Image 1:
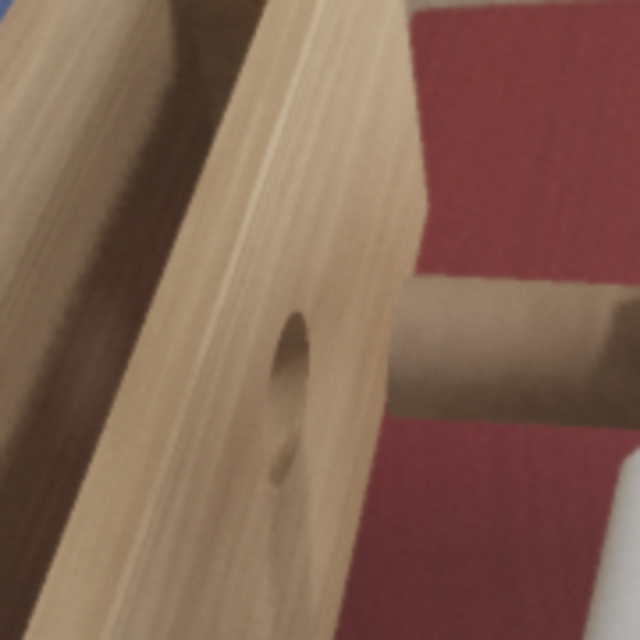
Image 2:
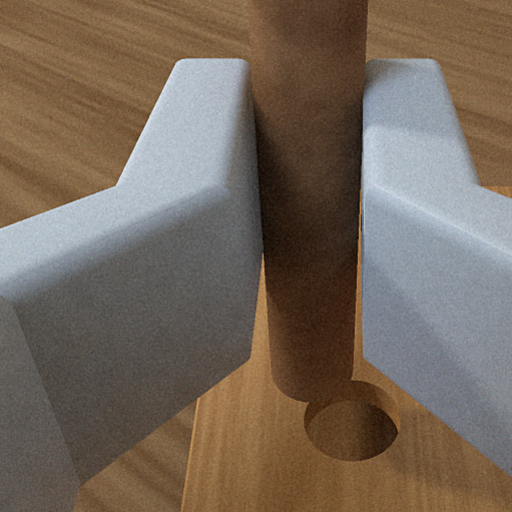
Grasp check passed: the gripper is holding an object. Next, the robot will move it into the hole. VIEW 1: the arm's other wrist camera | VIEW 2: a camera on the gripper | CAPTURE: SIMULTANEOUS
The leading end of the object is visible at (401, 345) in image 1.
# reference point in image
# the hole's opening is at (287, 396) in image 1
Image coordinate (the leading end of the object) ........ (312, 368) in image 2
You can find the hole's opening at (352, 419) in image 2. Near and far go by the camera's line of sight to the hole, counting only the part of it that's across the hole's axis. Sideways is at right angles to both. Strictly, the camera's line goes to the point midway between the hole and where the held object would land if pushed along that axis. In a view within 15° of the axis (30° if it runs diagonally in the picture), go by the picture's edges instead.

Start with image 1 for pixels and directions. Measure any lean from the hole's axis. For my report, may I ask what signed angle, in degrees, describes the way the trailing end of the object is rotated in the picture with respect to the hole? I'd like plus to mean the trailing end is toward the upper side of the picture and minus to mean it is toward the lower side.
-2°
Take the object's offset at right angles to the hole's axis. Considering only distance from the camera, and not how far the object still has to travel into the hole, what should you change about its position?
Move it farther from the camera
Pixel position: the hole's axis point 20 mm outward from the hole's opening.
(528, 401)
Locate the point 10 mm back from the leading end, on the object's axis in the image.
(523, 351)
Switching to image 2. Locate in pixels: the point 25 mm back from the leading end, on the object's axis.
(310, 230)
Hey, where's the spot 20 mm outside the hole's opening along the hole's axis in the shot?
(352, 322)
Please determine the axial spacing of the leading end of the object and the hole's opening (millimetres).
9.7
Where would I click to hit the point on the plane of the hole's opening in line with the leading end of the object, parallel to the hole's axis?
(314, 412)
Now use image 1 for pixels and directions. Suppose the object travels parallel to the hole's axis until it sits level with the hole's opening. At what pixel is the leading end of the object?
(283, 342)
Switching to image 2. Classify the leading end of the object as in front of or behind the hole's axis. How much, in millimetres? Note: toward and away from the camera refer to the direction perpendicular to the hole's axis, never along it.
1.3 mm behind
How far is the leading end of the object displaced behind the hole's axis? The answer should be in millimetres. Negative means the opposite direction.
1.3
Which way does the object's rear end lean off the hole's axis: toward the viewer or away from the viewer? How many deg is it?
1° toward
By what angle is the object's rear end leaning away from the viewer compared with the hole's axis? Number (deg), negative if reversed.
-1
